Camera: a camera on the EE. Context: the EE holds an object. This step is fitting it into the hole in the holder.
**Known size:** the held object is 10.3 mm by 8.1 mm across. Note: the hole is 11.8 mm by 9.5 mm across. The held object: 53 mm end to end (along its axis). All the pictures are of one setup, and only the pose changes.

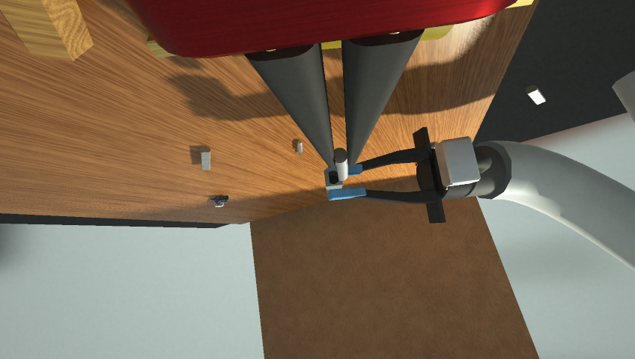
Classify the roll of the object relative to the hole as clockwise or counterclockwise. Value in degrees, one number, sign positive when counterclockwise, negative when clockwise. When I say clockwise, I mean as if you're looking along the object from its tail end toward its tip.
2

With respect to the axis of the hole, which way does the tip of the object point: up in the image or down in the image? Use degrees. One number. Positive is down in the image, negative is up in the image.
4

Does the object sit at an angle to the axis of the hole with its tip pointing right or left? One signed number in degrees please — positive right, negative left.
4

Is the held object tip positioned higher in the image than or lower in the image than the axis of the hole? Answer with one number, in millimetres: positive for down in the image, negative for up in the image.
-0.4

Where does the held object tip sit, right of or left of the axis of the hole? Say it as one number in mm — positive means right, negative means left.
6.8
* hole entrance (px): x=333, y=177
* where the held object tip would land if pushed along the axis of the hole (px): x=341, y=176
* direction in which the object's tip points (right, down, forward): [0.12, 0.24, 0.96]

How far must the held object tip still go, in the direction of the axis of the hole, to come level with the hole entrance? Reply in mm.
Unclear when looking along the axis: probably 2 to 25 mm. A look from the side would settle it.

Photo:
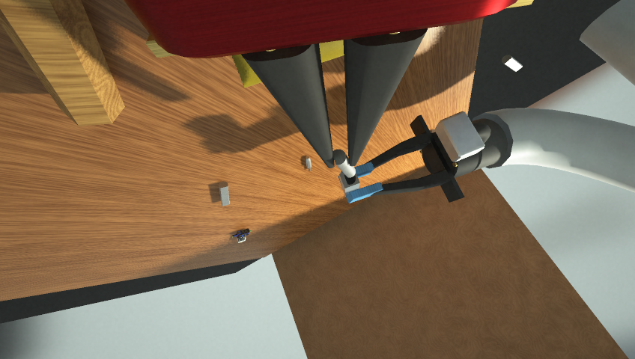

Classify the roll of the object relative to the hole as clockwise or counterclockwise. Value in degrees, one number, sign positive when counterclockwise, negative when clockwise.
-2

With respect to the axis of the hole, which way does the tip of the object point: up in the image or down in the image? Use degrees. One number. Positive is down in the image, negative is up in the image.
-4

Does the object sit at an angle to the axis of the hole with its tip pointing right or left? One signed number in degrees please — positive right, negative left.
8

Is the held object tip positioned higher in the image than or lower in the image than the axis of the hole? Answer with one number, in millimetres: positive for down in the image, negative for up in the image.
-0.5

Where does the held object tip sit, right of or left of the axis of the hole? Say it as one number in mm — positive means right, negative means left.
-0.2
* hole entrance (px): x=349, y=178
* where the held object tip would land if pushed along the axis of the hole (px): x=349, y=177
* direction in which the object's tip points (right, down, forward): [0.26, 0.16, 0.95]

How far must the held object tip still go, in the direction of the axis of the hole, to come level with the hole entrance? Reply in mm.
Unclear when looking along the axis: probably 17 to 41 mm. A look from the side would settle it.

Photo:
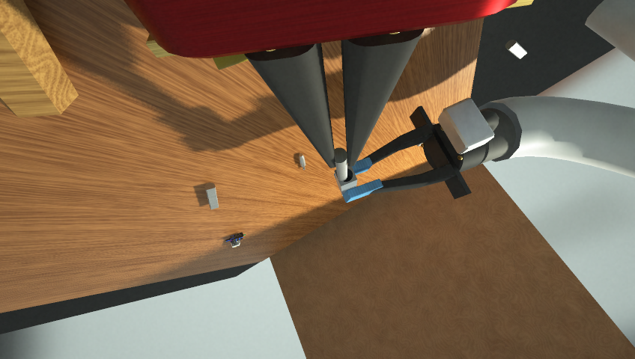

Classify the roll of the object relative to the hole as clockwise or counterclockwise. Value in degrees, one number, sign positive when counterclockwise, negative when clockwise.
-18

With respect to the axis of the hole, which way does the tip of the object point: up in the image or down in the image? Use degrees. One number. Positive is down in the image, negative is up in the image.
0

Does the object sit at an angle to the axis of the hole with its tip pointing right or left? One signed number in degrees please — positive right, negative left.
0

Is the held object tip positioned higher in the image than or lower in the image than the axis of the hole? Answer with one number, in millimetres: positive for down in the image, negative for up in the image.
0.0

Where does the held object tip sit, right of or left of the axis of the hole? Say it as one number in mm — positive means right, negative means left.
-3.6
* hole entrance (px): x=345, y=175
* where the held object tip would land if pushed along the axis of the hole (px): x=341, y=175
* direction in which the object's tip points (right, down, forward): [0.12, 0.24, 0.96]

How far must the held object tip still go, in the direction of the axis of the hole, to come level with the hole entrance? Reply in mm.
Unclear when looking along the axis: probably 0 to 16 mm. A look from the side would settle it.

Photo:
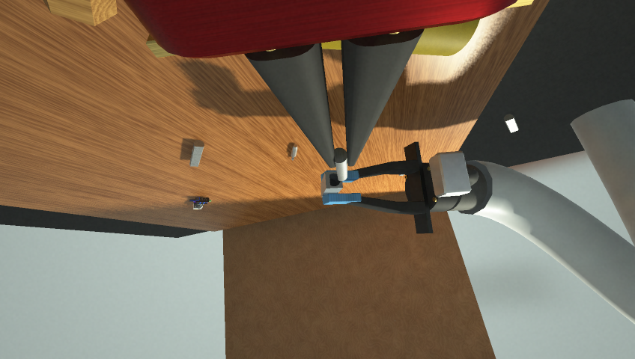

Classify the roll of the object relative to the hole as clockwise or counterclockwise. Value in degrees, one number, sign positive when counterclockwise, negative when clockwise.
0

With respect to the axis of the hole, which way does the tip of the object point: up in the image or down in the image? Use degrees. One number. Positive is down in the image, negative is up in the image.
0

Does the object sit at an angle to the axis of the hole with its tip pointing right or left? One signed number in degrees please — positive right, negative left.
10

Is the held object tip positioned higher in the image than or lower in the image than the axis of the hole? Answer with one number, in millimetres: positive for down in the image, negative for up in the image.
-1.5

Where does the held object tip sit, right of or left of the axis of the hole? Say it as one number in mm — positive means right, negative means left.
4.7
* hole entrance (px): x=333, y=179
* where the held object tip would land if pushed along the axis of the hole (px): x=339, y=178
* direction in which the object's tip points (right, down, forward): [0.12, 0.24, 0.96]

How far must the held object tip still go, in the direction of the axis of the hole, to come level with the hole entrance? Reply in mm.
Unclear when looking along the axis: probably 6 to 29 mm. A look from the side would settle it.

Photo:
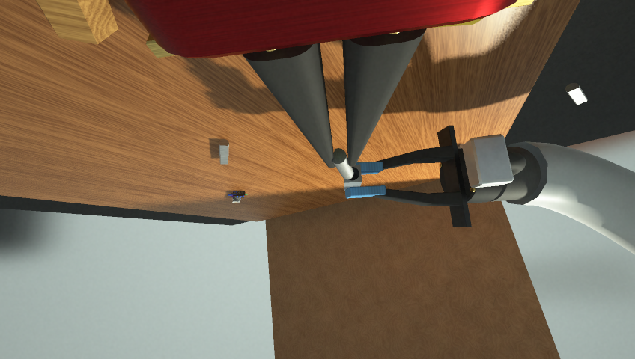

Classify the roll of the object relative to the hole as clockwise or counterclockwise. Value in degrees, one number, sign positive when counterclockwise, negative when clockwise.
-13

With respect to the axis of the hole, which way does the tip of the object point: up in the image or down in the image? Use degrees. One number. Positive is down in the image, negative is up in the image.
2

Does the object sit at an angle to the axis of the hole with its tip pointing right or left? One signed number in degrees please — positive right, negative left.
7

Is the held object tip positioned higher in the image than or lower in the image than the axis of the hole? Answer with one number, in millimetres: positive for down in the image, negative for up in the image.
0.0

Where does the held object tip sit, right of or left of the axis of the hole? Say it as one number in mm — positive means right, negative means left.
-3.9
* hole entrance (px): x=352, y=173
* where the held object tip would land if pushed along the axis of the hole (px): x=347, y=173
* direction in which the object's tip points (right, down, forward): [0.23, 0.21, 0.95]

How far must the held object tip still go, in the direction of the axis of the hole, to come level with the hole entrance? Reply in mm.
Unclear when looking along the axis: probably 0 to 17 mm. A look from the side would settle it.

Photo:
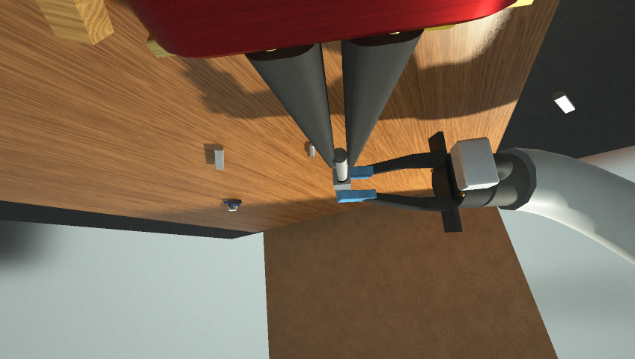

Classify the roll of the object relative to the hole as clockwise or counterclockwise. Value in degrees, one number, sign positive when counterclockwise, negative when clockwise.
0

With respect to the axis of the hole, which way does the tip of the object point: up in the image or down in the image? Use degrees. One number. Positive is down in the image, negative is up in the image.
0

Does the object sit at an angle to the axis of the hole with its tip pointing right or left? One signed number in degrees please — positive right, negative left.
0

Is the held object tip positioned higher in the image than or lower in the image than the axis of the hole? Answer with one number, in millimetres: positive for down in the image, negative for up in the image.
0.0

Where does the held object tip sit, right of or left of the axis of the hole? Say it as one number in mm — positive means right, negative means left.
0.0
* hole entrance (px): x=341, y=175
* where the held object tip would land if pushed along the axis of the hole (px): x=341, y=175
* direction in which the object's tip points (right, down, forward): [0.12, 0.24, 0.96]

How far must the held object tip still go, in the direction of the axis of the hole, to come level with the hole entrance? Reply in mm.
Unclear when looking along the axis: probably 0 to 19 mm. A look from the side would settle it.
